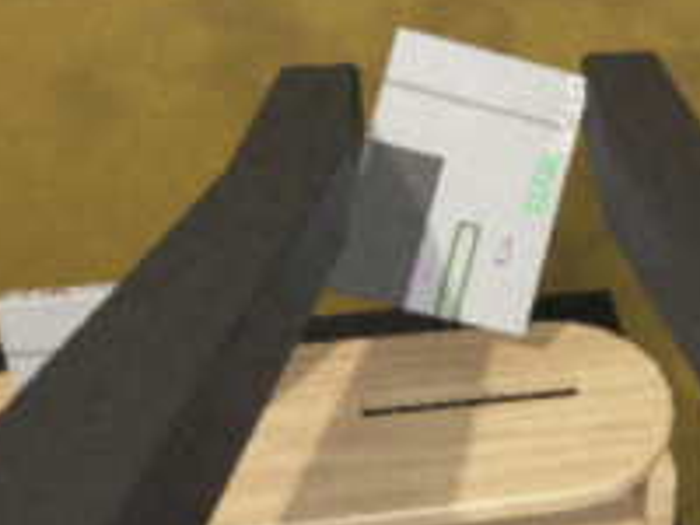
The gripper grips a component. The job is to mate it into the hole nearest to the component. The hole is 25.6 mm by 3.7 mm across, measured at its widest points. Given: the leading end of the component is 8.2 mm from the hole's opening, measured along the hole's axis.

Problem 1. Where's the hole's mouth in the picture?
(470, 395)
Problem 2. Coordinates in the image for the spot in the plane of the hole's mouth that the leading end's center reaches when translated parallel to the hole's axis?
(428, 367)
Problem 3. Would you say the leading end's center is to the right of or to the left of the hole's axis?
Left
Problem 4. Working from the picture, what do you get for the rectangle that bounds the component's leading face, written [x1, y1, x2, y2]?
[325, 287, 522, 337]
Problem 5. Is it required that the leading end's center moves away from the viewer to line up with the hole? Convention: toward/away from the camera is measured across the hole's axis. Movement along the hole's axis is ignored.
No
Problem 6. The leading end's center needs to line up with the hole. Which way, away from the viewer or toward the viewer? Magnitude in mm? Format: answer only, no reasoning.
Toward, 5.6 mm
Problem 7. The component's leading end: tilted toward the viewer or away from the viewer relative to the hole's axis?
Toward
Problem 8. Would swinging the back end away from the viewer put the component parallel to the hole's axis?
No
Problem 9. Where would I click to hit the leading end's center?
(425, 312)
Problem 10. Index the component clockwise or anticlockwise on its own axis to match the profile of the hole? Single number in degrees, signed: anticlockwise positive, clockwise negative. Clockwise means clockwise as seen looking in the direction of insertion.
3
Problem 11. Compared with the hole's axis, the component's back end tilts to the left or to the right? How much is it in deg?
Right, 18°
